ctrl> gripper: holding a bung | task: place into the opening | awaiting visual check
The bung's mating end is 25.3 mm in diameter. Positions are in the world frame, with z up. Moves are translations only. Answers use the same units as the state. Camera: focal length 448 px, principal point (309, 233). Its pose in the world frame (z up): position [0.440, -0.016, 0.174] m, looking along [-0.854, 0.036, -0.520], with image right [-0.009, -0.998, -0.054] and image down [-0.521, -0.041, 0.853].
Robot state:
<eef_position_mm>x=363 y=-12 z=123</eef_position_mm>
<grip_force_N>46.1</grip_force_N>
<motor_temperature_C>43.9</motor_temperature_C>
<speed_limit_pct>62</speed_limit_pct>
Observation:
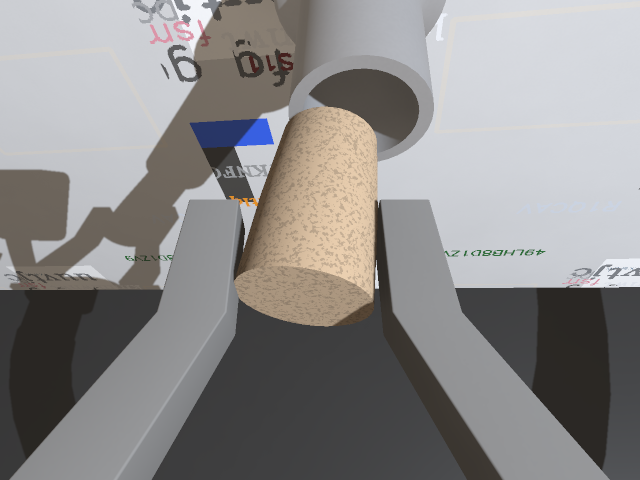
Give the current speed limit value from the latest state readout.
62%

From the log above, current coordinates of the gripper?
x=363 y=-12 z=123
